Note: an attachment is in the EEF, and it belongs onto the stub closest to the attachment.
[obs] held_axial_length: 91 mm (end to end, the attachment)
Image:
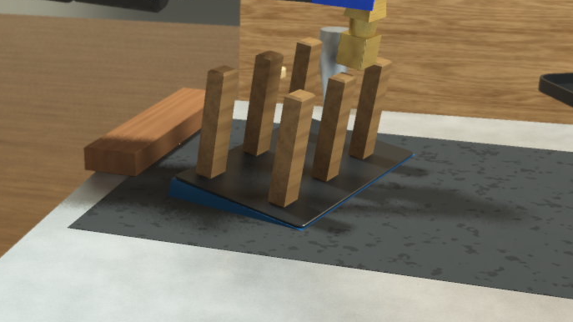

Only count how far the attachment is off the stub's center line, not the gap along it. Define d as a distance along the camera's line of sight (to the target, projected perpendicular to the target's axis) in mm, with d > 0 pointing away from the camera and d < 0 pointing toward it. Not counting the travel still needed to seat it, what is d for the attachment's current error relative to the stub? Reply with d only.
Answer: 14.1
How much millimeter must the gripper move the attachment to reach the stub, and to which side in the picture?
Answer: 6.1 mm to the left
